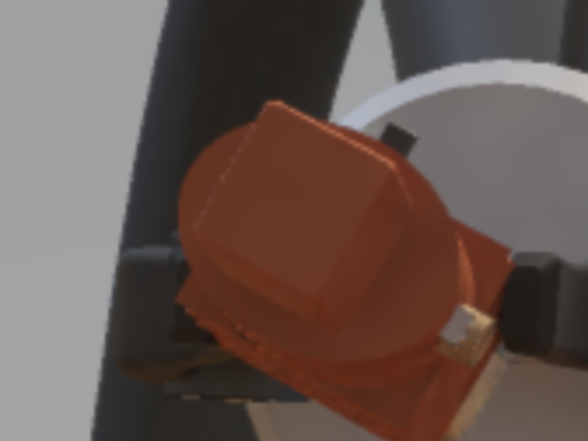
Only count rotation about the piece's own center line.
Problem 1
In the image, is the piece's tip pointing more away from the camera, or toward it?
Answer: Toward

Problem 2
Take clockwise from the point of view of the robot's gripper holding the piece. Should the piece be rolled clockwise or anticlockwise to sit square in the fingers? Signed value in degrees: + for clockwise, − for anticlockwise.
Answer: 25.9

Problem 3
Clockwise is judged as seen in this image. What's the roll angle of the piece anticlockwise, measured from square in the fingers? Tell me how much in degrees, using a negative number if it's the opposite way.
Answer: -25.9
